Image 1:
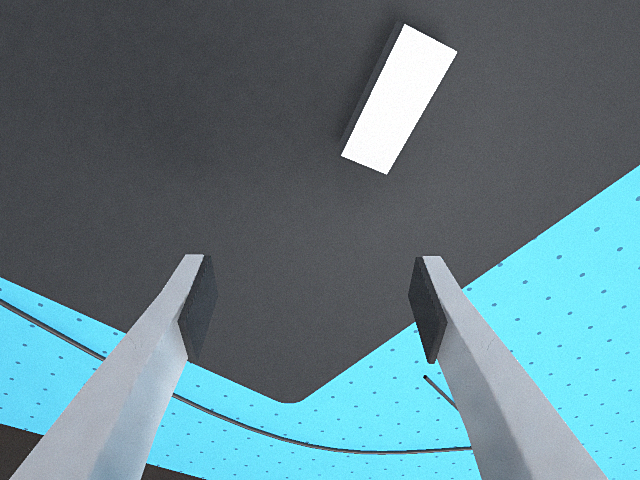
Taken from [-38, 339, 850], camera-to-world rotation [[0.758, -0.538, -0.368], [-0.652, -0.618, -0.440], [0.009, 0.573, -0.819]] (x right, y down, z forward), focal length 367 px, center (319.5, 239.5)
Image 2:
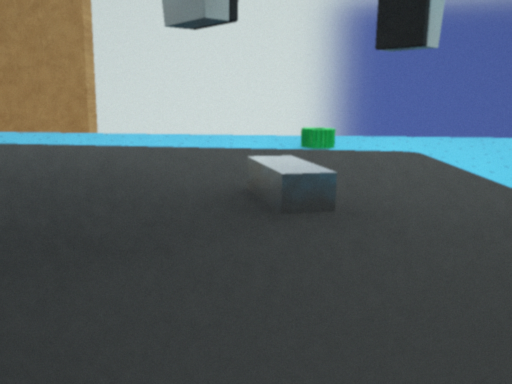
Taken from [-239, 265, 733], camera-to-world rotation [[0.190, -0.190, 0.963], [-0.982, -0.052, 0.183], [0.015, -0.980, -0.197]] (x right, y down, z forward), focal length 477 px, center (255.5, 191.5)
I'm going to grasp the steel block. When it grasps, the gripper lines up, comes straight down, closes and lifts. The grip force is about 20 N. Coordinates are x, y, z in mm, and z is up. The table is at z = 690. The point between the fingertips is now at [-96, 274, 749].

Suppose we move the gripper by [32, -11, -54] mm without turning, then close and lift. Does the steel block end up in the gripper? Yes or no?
No

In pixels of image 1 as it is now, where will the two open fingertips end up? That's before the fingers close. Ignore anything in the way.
[306, 178] and [458, 179]

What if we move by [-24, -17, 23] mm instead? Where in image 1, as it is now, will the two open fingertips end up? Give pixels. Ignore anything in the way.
[193, 379] and [393, 380]

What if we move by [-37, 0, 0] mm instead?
[155, 321] and [333, 322]

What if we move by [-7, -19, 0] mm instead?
[240, 312] and [422, 312]
